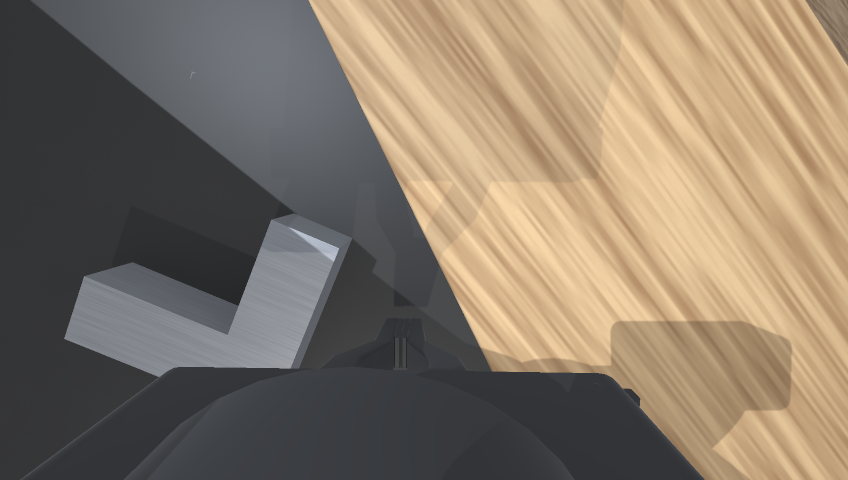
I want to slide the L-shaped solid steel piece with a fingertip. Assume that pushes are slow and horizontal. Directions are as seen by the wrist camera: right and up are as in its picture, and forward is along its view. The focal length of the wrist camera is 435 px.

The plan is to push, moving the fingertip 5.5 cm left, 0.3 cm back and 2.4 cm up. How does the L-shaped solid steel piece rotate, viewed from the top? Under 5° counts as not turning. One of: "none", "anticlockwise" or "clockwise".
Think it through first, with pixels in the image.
The push goes from (404, 332) to (264, 272).
In the image, it goes mostly left.
The center of mass is at (231, 318).
The push's line passes above the center of mass.
Pushing left, above the center of mass, turns it counterclockwise.
Answer: anticlockwise

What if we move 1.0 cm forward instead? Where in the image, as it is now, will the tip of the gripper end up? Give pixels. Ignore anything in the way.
(405, 327)

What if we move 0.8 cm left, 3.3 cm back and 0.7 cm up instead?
(374, 332)

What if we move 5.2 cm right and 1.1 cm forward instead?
(527, 327)

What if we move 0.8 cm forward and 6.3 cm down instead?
(404, 478)

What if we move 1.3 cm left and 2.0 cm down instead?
(371, 383)
